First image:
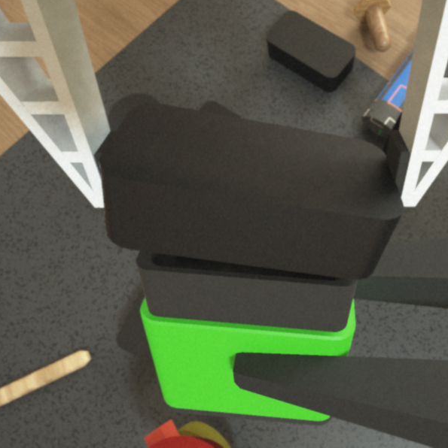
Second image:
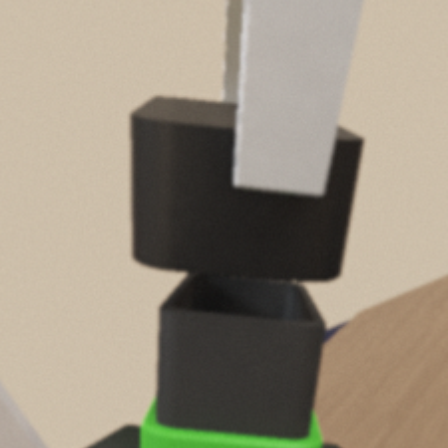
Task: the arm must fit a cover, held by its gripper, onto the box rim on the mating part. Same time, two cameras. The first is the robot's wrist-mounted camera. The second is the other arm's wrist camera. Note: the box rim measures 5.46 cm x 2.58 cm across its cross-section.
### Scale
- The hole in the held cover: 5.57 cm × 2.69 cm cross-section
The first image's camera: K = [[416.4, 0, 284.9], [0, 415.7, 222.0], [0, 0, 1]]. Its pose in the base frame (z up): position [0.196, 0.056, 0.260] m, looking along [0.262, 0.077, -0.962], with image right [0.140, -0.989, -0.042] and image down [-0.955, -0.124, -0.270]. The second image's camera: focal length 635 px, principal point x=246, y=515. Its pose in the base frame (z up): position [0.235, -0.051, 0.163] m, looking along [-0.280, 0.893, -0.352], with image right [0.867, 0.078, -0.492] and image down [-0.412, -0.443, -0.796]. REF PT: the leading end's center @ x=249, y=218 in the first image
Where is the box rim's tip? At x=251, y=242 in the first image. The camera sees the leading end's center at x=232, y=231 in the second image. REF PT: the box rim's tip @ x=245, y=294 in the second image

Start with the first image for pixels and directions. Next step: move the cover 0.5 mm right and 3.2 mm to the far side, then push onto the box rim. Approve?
Not yet. Swing the cover's back end 8 degrees left, pivoting on its leading end. Twist it 4 degrees clockwise, as seen from its back end. Then make that move, and slide it straight on.

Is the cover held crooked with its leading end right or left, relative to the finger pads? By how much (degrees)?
11 degrees left
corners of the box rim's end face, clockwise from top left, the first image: x=163, y=204, x=353, y=219, x=359, y=287, x=131, y=268
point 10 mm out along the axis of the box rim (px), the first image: x=251, y=212
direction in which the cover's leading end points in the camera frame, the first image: [-0.19, 0.75, 0.63]
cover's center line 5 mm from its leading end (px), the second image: x=234, y=200
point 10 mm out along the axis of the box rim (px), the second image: x=250, y=235
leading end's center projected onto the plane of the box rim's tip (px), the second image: x=227, y=292
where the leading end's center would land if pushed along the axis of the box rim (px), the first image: x=249, y=250

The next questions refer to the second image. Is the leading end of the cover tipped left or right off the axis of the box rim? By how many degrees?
0 degrees

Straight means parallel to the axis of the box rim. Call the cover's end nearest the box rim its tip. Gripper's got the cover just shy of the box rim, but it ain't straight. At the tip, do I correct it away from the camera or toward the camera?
Toward

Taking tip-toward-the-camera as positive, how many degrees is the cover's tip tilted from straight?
-9 degrees
